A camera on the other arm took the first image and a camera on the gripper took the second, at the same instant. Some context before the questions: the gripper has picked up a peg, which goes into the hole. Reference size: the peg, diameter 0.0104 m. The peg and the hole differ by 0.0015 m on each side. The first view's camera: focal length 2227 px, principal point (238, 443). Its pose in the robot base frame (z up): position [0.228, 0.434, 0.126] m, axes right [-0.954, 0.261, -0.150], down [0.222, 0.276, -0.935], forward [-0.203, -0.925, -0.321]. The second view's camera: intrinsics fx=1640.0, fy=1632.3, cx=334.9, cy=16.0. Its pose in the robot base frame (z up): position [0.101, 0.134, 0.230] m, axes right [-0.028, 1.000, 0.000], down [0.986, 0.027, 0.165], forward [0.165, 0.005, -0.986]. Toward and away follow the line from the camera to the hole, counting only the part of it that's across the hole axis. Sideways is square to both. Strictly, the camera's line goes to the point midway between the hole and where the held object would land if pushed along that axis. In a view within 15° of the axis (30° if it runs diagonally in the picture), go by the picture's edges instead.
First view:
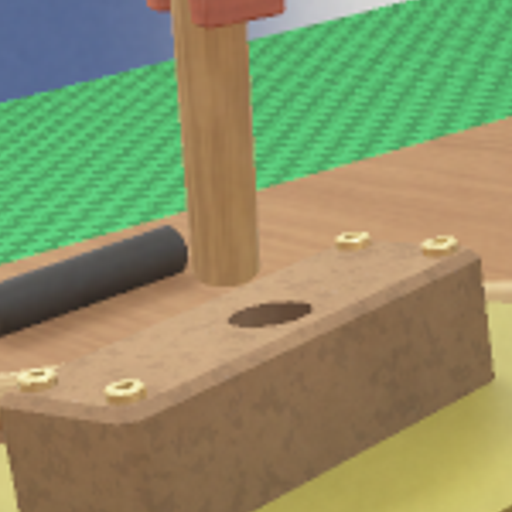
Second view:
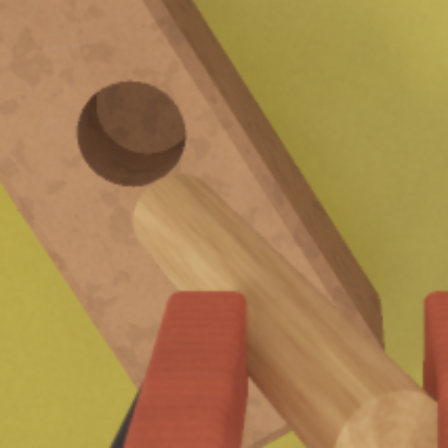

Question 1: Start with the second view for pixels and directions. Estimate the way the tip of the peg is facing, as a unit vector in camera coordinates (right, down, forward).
[-0.35, -0.17, 0.92]

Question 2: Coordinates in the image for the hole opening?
(131, 134)

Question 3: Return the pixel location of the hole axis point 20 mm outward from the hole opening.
(109, 176)

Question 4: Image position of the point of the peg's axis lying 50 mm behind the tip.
(320, 372)

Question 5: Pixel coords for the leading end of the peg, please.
(176, 216)

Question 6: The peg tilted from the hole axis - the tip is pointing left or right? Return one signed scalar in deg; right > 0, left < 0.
-19

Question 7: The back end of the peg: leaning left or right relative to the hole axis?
Right

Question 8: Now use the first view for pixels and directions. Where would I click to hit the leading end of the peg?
(226, 267)

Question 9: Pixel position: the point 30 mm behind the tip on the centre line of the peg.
(214, 92)

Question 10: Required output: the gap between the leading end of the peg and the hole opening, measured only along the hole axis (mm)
10.4 mm

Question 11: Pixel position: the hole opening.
(270, 314)

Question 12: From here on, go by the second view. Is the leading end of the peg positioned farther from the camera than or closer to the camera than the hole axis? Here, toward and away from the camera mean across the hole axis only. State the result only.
Farther

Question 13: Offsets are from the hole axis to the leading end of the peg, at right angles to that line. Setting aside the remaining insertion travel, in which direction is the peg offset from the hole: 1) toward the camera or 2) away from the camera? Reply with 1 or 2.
2

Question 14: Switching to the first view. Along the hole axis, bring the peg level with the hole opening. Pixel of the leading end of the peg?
(236, 334)

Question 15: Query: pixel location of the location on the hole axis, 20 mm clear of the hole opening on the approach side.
(251, 188)

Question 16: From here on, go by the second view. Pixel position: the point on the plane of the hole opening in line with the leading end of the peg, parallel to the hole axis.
(184, 192)

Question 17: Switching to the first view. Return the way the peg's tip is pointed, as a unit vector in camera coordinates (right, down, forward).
[0.05, 0.78, 0.62]

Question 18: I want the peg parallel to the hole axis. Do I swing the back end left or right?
Left

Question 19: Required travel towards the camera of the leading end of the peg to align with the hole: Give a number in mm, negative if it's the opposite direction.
-8.1

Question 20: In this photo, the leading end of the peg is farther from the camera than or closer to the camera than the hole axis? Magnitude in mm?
Closer, 8.1 mm
